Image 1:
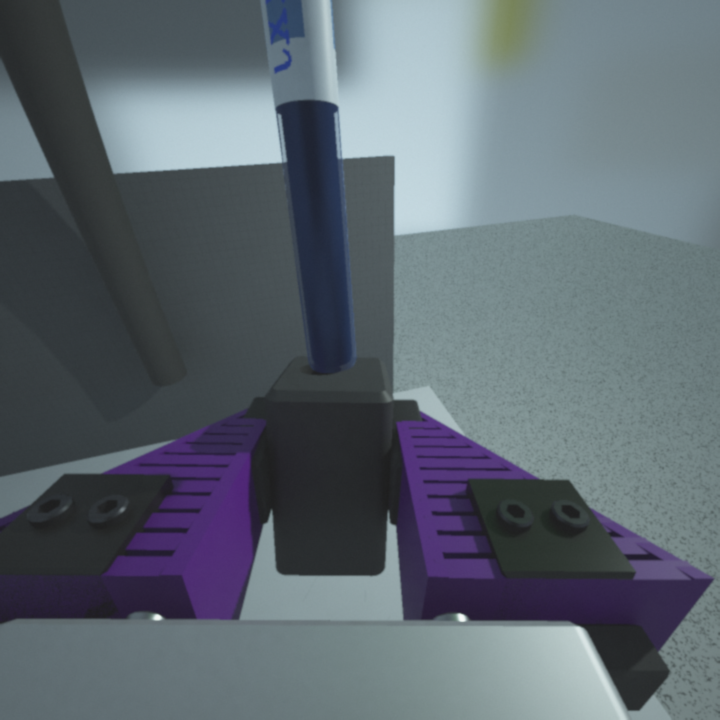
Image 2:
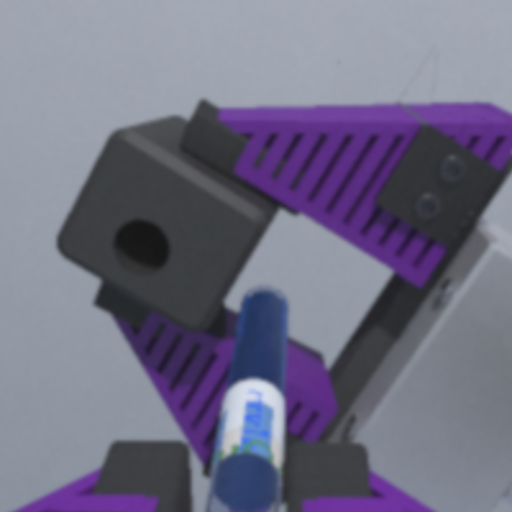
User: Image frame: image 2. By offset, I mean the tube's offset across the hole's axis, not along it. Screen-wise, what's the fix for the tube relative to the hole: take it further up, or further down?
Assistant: Take it further up on the screen.

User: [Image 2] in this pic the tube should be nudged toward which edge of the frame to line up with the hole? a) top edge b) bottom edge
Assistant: a

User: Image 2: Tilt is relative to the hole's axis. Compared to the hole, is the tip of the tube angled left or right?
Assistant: Left.

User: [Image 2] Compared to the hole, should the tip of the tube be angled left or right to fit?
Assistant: Right.

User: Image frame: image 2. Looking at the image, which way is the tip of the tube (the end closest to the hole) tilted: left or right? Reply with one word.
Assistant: left

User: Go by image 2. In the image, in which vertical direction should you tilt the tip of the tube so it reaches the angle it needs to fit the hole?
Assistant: Down

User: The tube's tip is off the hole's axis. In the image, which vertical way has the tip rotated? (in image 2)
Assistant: Up

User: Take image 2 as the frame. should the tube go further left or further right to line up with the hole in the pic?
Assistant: further left

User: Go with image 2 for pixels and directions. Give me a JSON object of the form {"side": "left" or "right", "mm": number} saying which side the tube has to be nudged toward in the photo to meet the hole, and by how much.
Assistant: {"side": "left", "mm": 22.9}

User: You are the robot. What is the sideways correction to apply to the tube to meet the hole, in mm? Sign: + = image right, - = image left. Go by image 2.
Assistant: -22.9 mm
